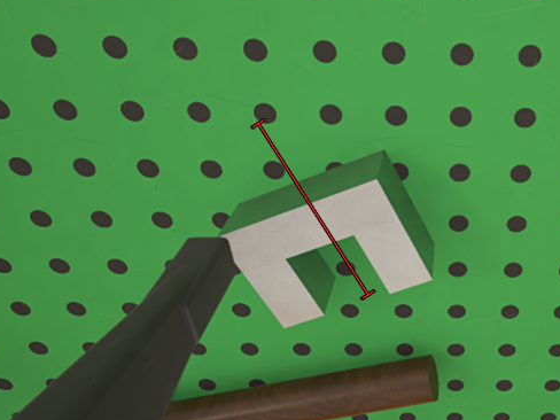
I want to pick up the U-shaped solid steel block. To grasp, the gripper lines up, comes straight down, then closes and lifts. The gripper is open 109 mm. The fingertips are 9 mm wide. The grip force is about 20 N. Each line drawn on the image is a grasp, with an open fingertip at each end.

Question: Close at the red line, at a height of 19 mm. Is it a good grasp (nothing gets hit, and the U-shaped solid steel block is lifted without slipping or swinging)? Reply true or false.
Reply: true
